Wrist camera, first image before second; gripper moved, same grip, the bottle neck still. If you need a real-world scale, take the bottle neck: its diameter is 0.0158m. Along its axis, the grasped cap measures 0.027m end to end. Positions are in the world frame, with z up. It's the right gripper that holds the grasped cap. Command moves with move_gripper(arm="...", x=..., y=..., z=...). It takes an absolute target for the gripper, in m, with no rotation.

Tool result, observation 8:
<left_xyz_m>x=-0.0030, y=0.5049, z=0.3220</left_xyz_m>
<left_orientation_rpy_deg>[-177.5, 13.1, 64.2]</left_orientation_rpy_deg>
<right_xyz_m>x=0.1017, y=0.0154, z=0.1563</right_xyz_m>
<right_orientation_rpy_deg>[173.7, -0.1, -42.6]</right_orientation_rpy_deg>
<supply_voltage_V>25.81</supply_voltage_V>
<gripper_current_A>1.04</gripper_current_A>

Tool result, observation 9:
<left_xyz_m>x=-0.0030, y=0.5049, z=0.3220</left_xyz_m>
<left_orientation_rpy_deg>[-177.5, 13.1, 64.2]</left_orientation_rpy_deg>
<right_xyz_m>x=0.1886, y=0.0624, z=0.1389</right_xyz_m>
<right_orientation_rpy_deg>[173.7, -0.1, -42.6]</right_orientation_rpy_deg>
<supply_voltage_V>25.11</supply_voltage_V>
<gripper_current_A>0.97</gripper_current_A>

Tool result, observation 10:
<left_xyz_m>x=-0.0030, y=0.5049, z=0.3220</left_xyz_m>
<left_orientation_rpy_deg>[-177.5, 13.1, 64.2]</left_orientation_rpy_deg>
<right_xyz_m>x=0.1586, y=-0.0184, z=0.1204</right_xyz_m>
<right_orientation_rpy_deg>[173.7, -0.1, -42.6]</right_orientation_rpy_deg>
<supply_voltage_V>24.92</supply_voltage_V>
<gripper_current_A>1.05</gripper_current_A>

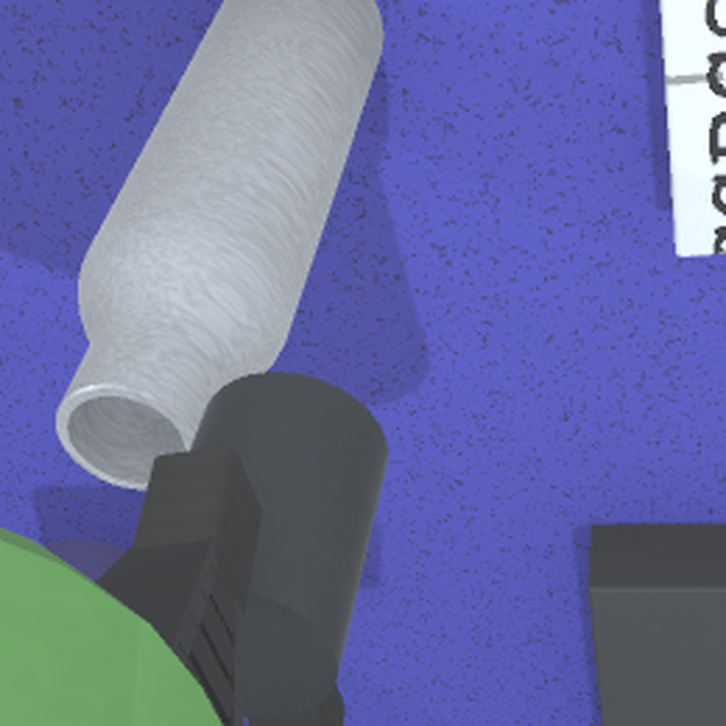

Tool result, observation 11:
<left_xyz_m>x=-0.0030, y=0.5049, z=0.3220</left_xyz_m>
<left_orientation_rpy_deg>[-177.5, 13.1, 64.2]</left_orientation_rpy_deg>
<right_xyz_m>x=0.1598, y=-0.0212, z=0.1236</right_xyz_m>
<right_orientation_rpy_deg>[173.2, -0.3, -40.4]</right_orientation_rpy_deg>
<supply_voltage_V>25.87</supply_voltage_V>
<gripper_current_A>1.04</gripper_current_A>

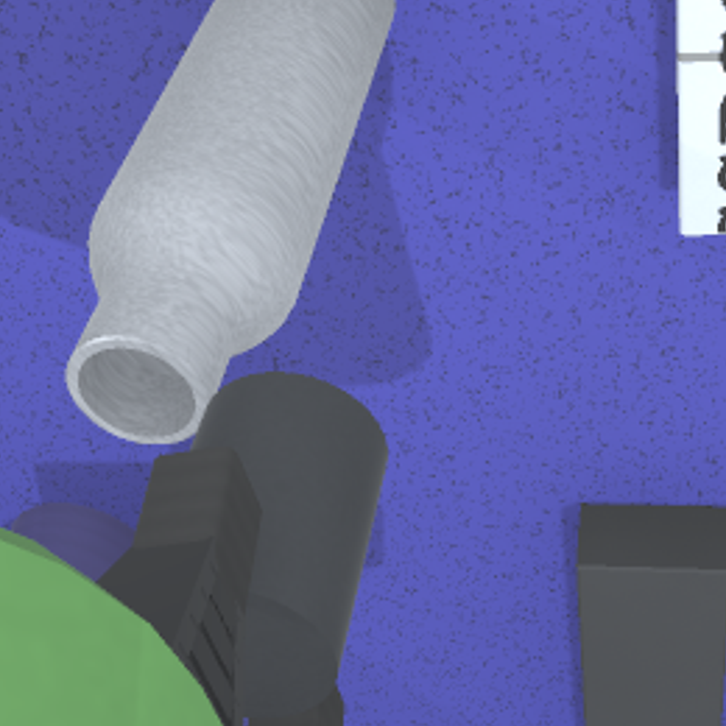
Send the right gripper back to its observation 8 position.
move_gripper(arm="right", x=0.1017, y=0.0154, z=0.1563)

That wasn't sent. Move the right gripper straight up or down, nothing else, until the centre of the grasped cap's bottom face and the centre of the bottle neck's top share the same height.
move_gripper(arm="right", x=0.1598, y=-0.0212, z=0.1167)

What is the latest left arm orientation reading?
[-177.5, 13.1, 64.2]

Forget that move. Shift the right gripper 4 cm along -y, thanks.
move_gripper(arm="right", x=0.1598, y=-0.0612, z=0.1236)
